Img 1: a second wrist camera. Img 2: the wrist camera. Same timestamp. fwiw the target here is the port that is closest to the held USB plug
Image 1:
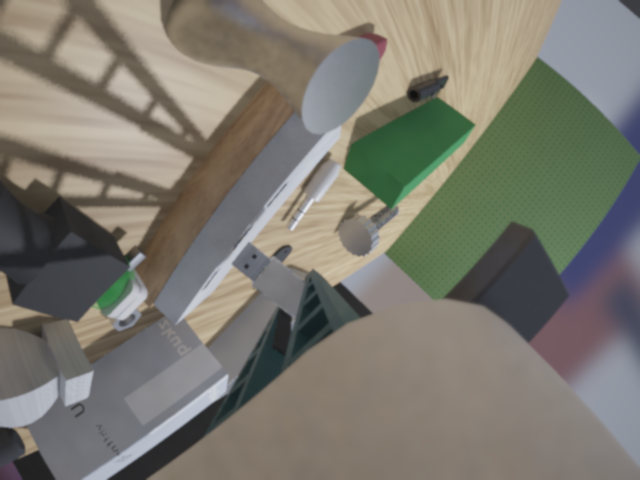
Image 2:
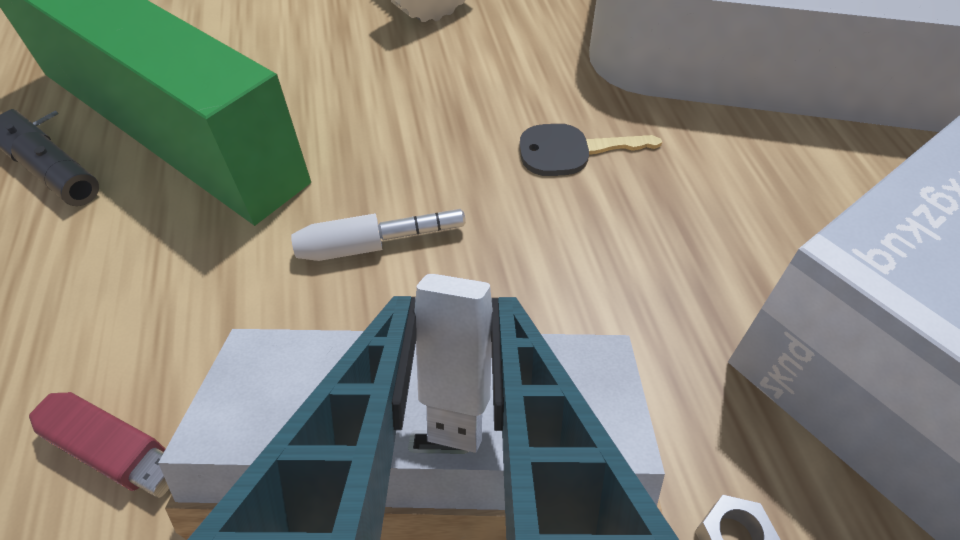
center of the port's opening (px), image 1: (241, 239)
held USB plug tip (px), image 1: (240, 252)
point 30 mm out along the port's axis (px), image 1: (295, 285)
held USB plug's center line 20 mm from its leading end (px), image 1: (276, 281)
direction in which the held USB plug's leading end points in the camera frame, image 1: [-0.75, -0.63, -0.19]
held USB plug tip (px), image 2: (454, 441)
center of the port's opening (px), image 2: (439, 441)
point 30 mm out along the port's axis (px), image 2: (434, 346)
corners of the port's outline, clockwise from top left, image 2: (415, 433), (465, 434), (464, 450), (412, 449)
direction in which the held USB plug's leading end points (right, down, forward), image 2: [-0.01, 0.89, 0.46]
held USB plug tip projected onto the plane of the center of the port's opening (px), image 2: (454, 450)
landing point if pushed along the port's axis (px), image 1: (234, 247)

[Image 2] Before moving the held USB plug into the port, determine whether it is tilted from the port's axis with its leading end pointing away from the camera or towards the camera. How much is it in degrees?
7 degrees towards

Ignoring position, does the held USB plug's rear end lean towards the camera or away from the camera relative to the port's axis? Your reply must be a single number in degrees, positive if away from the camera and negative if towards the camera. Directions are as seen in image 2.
7

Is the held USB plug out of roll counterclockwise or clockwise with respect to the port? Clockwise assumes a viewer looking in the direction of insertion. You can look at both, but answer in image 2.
clockwise

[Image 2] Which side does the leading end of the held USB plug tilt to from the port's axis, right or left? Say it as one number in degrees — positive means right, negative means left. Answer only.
-1

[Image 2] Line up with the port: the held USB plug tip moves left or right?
left

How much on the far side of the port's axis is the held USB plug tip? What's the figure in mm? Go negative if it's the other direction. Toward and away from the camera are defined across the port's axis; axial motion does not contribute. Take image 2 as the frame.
-3.0

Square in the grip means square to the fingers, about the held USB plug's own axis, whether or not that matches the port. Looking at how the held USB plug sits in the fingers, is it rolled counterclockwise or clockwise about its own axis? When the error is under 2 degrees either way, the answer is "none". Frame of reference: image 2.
clockwise

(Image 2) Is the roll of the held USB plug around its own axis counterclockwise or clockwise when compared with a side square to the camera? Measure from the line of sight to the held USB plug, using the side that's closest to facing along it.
clockwise

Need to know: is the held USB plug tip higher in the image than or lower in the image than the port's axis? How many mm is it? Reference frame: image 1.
4.5 mm lower

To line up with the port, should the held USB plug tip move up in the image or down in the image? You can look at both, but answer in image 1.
up

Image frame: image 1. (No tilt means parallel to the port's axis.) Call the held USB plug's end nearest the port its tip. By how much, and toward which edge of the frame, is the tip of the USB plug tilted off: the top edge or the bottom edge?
2° toward the bottom edge

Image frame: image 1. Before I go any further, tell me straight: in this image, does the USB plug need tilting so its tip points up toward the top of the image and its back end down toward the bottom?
Yes
